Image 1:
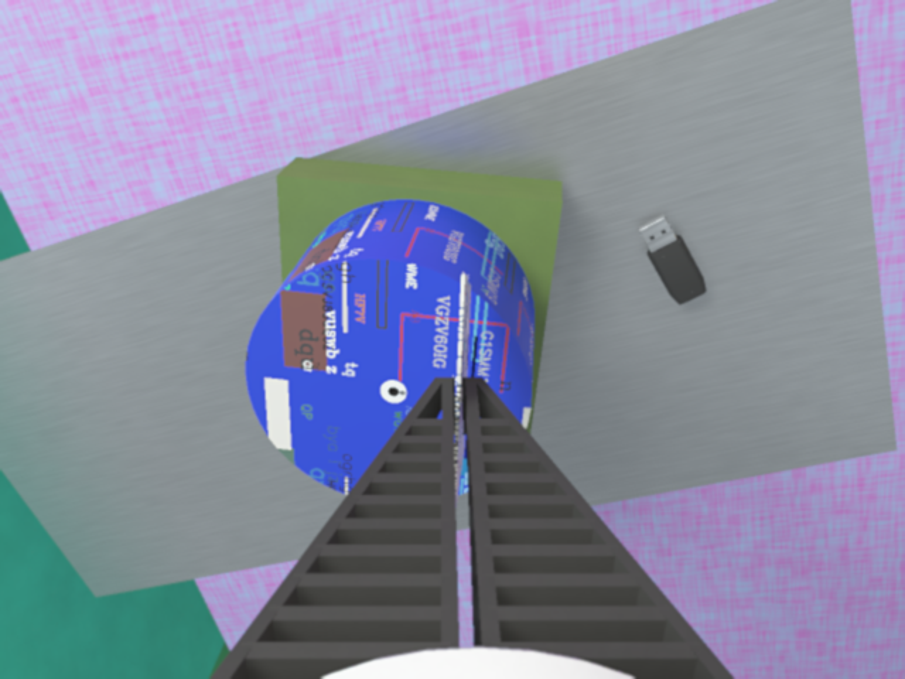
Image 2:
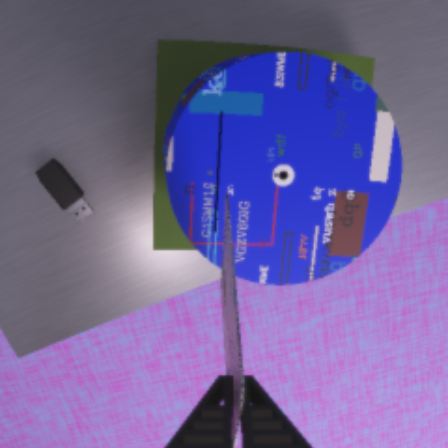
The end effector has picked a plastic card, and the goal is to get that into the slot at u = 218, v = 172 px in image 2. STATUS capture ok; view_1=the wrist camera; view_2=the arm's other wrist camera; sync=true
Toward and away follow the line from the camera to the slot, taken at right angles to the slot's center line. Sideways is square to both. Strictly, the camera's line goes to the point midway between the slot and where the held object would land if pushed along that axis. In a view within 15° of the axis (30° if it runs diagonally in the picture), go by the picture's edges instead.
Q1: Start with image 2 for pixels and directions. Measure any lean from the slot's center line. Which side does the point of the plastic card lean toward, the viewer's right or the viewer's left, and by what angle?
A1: The viewer's right, 14°
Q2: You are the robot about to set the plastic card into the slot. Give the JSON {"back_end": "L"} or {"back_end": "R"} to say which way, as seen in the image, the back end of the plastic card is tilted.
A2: {"back_end": "L"}
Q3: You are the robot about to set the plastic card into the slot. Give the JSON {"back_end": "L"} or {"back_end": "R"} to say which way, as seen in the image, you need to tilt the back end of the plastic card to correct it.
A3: {"back_end": "R"}
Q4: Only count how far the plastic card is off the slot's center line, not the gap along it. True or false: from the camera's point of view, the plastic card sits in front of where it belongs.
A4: False
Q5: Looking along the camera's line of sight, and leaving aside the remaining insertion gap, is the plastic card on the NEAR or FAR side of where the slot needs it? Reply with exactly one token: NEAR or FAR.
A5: FAR
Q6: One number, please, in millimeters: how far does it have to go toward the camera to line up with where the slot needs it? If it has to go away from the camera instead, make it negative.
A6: +23.3 mm
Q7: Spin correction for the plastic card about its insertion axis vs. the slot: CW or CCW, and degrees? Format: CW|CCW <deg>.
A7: CW 3
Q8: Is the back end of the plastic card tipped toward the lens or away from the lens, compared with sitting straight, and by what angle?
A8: Away from the lens, 23°
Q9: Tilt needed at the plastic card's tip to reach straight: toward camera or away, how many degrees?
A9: Away, 23°
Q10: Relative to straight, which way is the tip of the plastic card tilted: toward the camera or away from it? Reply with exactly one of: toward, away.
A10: toward
